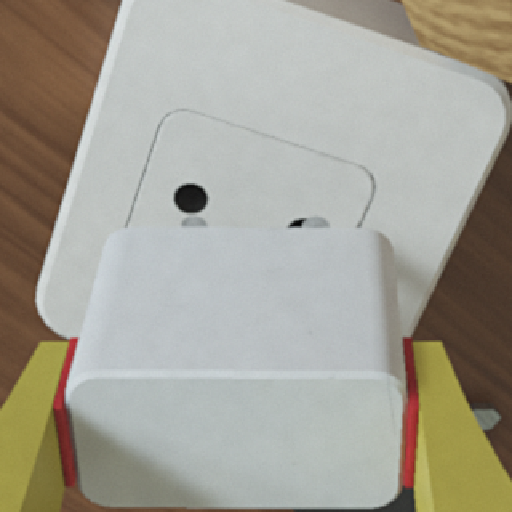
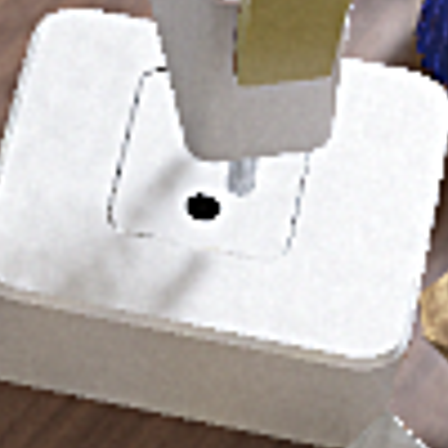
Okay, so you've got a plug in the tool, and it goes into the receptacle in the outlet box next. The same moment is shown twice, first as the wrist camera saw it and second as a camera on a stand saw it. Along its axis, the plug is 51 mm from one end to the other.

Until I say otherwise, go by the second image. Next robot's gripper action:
Tilt the plug's rear end 4° right, pivoting on its tip. Turn it 20° clockwise, as seen from its rear end. Move the plug 1.7 mm left and 0.9 mm away from the camera. Then guide it straight in.
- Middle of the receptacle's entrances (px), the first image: (247, 216)
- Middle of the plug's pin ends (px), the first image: (255, 226)
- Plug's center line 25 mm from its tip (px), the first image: (247, 319)
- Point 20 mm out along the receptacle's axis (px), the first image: (244, 279)
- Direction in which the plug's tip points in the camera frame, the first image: [0.01, -0.55, 0.83]
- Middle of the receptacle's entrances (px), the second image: (213, 162)
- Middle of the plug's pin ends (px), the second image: (228, 143)
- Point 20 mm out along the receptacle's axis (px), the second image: (231, 74)
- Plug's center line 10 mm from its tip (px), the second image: (233, 97)
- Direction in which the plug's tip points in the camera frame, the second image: [0.06, 0.55, 0.84]
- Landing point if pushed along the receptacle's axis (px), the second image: (223, 168)
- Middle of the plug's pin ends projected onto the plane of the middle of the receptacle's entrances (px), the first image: (255, 208)
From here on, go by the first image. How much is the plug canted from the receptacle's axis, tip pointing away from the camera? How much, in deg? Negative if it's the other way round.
-4
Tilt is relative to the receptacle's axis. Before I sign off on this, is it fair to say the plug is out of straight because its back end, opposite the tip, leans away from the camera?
Yes
